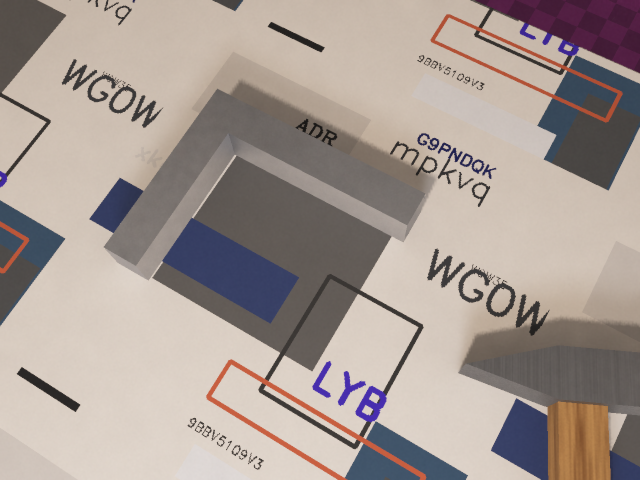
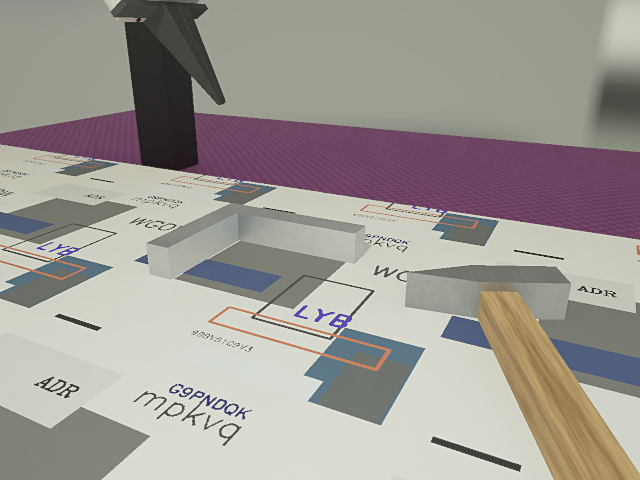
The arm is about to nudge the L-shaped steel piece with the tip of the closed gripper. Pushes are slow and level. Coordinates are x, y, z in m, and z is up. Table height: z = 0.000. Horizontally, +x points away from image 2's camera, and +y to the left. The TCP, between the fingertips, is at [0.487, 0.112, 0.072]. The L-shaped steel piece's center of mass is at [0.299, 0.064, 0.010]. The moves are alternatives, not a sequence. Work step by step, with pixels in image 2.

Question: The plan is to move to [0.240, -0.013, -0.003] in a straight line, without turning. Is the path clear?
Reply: Path of the gripper's tip: [222, 103] to [373, 293]
Height above the table: 0.072 m to -0.003 m
After 0.200 m, a finger hits the L-shaped steel piece at [303, 215].
Answer: No

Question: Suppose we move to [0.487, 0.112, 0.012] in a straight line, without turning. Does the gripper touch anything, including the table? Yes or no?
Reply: Path of the gripper's tip: [222, 103] to [226, 165]
Height above the table: 0.072 m to 0.012 m
Nothing is in the way.
Answer: No

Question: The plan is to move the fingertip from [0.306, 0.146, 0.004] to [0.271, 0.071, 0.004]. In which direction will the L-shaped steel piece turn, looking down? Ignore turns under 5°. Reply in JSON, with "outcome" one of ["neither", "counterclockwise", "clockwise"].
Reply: Center of mass: [252, 235]
Path: [135, 240] to [237, 260]
Looking along the push, its line passes 0.028 m right of the center of mass.
Pushing on the right turns it counterclockwise.
Answer: {"outcome": "counterclockwise"}

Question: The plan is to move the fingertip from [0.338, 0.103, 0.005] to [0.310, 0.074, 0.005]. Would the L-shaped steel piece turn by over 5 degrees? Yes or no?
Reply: Center of mass: [252, 235]
Path: [206, 223] to [239, 237]
The line of the push goes through the center of mass.
That leaves almost no lever to turn it.
Answer: No

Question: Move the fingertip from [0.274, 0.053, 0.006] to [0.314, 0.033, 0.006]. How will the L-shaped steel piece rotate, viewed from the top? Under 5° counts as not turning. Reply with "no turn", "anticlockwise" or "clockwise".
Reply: Center of mass: [252, 235]
Path: [265, 257] to [299, 234]
Looking along the push, its line passes 0.021 m right of the center of mass.
Pushing on the right turns it counterclockwise.
Answer: anticlockwise
